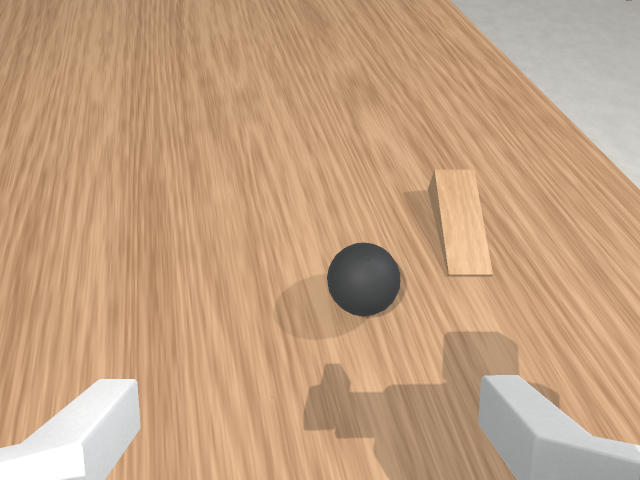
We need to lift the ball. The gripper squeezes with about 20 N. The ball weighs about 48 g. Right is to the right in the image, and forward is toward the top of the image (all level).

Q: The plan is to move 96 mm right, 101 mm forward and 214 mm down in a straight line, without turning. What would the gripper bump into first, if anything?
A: The table
